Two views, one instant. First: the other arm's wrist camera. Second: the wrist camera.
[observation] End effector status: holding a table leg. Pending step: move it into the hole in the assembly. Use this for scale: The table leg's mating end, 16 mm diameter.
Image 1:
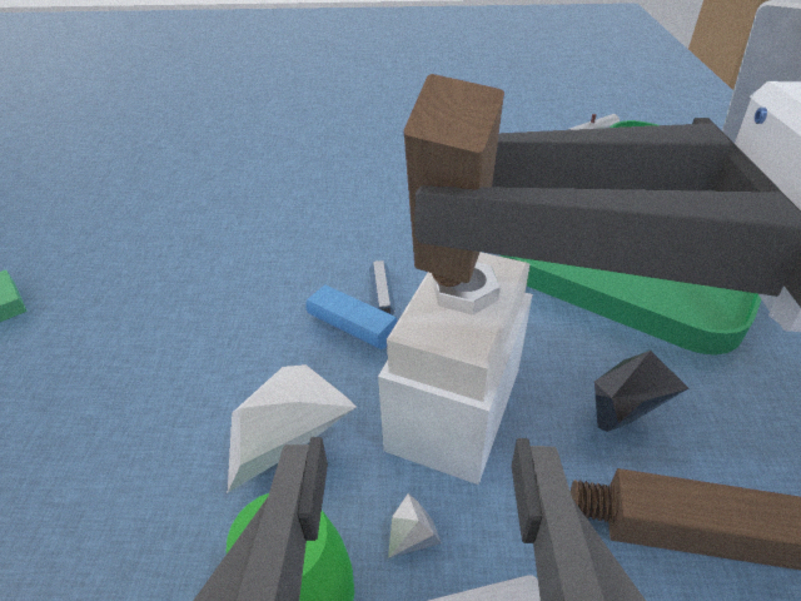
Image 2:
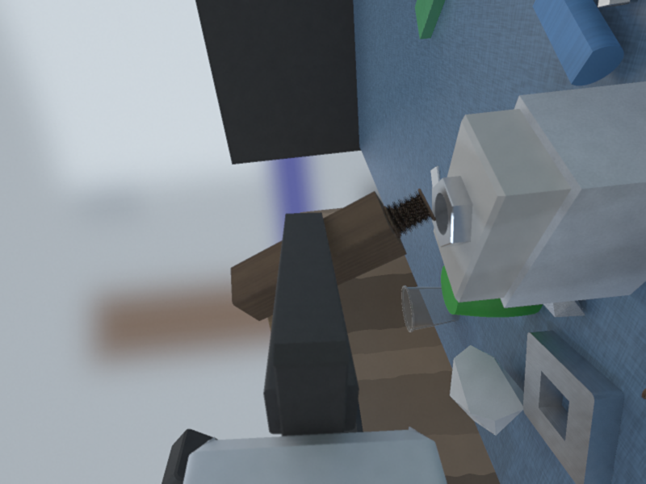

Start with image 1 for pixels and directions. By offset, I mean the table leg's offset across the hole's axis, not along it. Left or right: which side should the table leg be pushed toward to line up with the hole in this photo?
right
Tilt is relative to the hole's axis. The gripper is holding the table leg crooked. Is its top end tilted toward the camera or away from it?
toward
